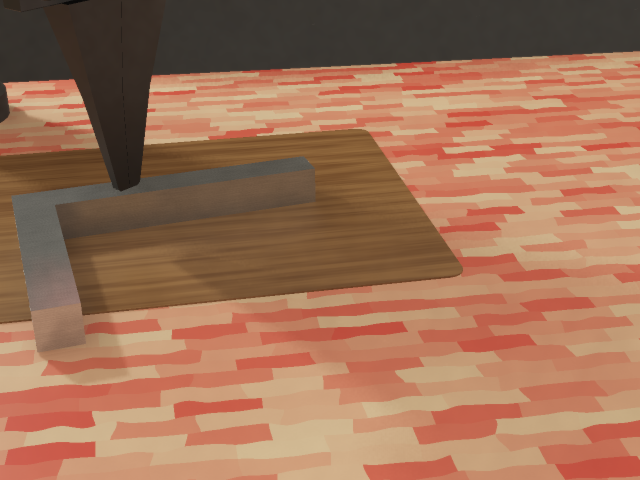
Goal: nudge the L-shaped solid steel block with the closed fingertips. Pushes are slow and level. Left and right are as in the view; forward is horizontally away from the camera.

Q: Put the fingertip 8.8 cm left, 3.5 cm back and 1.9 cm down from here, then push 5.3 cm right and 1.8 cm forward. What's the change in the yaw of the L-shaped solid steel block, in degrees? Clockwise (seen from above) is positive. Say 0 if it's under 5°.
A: 0
